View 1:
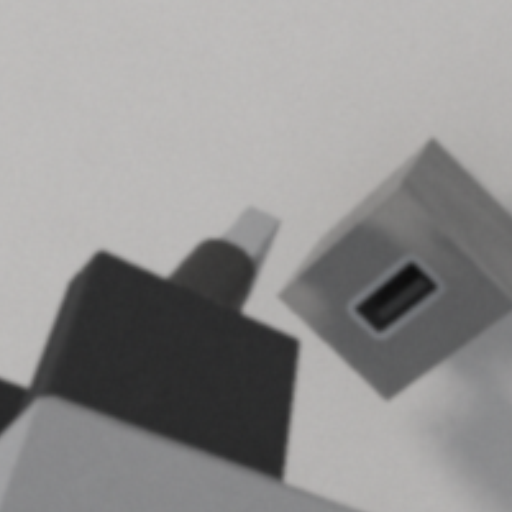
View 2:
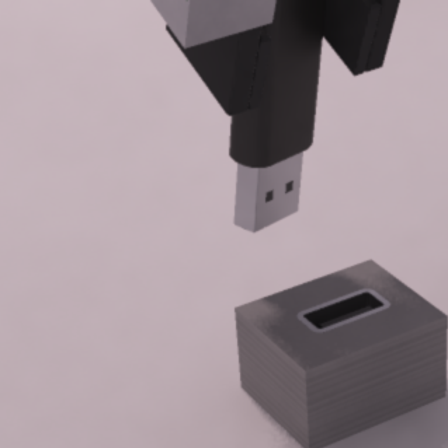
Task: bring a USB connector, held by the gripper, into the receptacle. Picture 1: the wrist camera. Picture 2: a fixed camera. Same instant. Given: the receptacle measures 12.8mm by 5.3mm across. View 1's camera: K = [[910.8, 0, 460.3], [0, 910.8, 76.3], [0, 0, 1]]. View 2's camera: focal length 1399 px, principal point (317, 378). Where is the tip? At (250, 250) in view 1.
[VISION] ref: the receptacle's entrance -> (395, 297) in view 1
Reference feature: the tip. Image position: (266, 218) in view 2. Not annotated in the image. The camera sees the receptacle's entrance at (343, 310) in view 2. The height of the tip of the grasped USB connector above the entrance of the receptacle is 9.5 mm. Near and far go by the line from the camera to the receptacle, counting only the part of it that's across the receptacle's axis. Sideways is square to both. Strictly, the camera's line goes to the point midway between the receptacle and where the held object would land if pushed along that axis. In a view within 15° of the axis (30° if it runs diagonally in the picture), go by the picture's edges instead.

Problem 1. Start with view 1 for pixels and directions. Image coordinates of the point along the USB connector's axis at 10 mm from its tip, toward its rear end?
(218, 291)

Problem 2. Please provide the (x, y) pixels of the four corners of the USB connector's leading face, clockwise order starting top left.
(249, 203), (282, 219), (251, 296), (219, 281)

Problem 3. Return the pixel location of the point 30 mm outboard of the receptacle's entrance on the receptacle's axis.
(305, 460)

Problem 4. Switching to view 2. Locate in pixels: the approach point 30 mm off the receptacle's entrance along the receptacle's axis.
(339, 141)

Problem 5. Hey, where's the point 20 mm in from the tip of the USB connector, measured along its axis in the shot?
(274, 104)

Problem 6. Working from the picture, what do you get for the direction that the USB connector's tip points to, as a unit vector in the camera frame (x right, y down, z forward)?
[-0.09, 0.84, 0.53]

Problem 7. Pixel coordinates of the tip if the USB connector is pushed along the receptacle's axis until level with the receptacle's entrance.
(269, 267)

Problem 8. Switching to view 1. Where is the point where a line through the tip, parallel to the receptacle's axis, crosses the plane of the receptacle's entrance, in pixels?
(282, 213)

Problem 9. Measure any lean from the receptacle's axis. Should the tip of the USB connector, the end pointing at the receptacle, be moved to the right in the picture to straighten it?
Yes

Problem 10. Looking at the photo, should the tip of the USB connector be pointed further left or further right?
It should be pointed further right.

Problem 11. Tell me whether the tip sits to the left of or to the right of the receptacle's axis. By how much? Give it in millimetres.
18.9 mm left

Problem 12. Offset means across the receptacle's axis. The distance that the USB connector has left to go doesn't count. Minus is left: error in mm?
-18.9 mm

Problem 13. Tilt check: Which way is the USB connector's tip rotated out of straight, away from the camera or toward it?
The tip is rotated 7.2° away from the camera.

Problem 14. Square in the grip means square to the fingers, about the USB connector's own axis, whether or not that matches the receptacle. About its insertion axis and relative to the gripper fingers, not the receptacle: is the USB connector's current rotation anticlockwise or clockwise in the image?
anticlockwise

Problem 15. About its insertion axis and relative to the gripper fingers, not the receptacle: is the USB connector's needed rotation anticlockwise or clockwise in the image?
clockwise

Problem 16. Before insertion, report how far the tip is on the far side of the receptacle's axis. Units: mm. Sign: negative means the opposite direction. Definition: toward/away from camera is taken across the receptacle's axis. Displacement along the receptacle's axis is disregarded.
-0.6

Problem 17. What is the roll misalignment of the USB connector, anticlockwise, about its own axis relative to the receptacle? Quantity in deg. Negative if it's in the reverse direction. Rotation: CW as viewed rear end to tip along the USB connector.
21.2

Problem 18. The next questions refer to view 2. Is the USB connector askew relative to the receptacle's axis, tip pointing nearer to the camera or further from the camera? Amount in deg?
2.8 deg nearer
